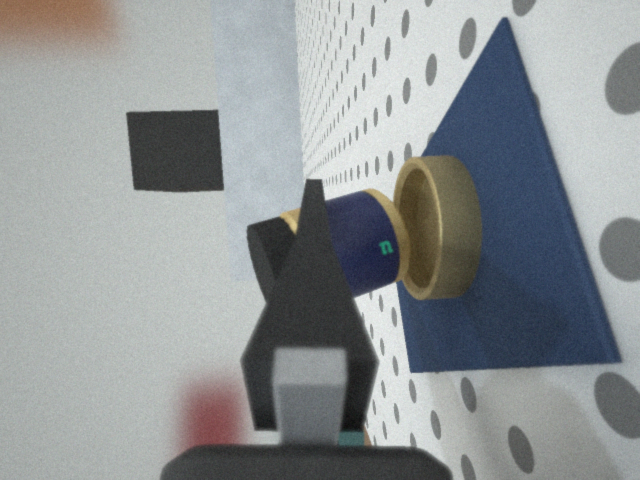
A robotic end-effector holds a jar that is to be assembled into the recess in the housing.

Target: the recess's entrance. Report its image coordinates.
(411, 228)
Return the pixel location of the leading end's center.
(383, 234)
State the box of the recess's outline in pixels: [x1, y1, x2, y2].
[394, 169, 435, 288]
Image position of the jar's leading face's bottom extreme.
(395, 275)
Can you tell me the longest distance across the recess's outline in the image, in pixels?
120
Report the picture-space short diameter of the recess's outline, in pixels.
41
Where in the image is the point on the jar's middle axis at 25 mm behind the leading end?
(330, 251)
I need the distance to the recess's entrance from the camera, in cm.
15.8 cm
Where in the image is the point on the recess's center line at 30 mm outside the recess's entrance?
(337, 232)
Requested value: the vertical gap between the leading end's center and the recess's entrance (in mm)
9.0
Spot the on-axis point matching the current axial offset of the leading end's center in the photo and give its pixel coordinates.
(389, 230)
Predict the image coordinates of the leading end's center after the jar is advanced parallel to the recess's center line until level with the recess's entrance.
(404, 233)
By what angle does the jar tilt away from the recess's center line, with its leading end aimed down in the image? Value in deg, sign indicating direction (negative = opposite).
-13
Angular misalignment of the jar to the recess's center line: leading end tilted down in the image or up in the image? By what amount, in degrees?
13° up
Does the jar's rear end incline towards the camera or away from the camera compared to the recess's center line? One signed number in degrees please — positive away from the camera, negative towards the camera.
-14
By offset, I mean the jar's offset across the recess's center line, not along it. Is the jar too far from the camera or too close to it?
Too far from the camera, by 9.0 mm.
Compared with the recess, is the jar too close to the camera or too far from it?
Too far
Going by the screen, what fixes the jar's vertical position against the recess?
Bring it higher
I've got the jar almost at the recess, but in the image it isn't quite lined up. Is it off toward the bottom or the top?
bottom
